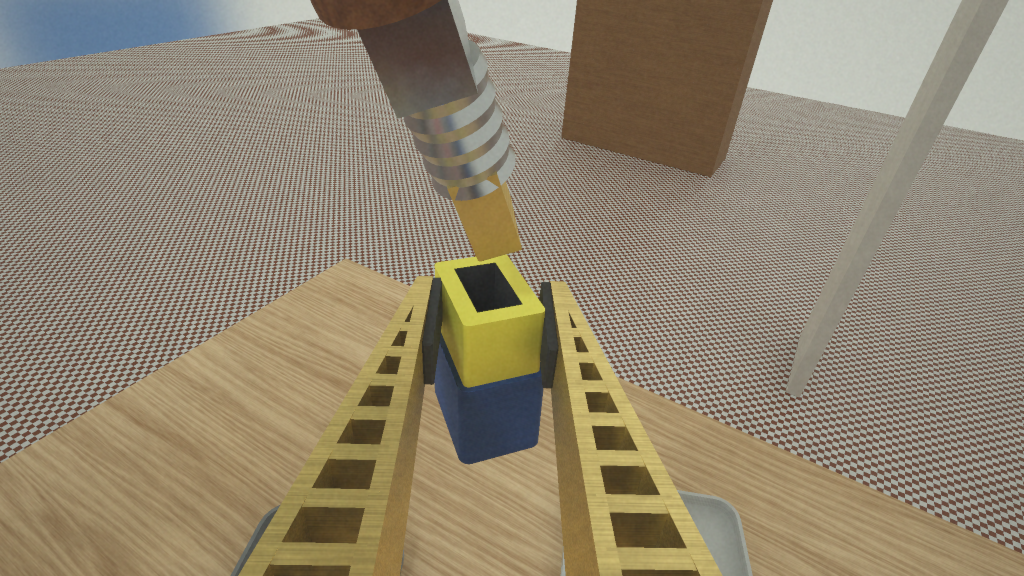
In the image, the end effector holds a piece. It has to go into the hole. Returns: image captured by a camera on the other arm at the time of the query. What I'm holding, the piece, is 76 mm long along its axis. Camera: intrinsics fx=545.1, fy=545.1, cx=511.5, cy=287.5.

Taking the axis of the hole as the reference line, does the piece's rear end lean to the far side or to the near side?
near side
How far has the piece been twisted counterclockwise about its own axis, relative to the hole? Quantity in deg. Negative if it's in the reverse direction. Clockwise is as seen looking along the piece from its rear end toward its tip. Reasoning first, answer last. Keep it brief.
Across its tip, its midline runs from (476, 235) to (516, 224)
Matched to the hole, that would run from (477, 238) to (514, 221)
So it's rolled about 14° clockwise
Answer: -14
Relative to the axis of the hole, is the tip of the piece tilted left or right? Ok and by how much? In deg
17° right
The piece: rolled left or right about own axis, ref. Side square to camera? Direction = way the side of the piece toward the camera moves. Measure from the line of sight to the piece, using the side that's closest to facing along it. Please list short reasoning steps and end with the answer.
Across its tip, its midline runs from (476, 235) to (516, 224)
Square to the camera, that would run from (477, 237) to (515, 222)
So it's rolled about 7° left
Answer: left
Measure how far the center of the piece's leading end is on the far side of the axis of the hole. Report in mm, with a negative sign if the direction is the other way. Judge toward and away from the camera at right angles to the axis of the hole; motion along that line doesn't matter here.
-2.0
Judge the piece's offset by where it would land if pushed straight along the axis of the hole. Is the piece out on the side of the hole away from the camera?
No
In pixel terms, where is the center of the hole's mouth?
(486, 285)
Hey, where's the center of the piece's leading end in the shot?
(496, 230)
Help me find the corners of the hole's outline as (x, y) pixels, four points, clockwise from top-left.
(453, 268), (495, 262), (523, 304), (477, 312)
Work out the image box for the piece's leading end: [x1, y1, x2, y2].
[473, 201, 521, 261]
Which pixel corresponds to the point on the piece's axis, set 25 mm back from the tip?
(461, 136)
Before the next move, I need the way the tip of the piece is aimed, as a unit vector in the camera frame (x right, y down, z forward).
[0.25, 0.66, 0.71]
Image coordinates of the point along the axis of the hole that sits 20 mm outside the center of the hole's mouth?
(488, 212)
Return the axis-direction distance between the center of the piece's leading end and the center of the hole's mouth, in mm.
16.6
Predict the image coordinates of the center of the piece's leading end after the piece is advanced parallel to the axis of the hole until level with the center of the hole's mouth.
(494, 290)
